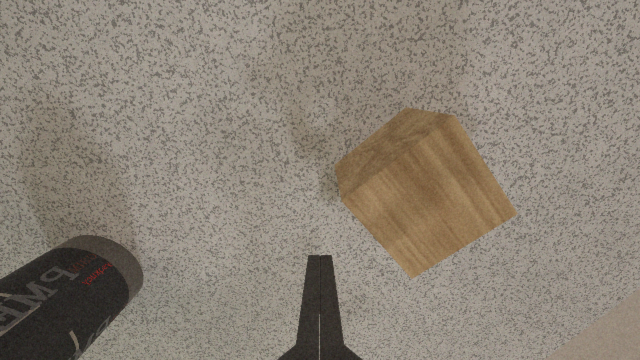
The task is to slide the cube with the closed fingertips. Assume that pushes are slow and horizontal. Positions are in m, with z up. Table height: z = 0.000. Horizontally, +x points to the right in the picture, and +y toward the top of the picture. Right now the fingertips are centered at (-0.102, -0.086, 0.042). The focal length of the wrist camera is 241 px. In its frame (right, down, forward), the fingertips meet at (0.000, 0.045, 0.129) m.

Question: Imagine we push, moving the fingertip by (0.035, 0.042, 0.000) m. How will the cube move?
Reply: It slides, and turns clockwise by about 20° (seen from above).
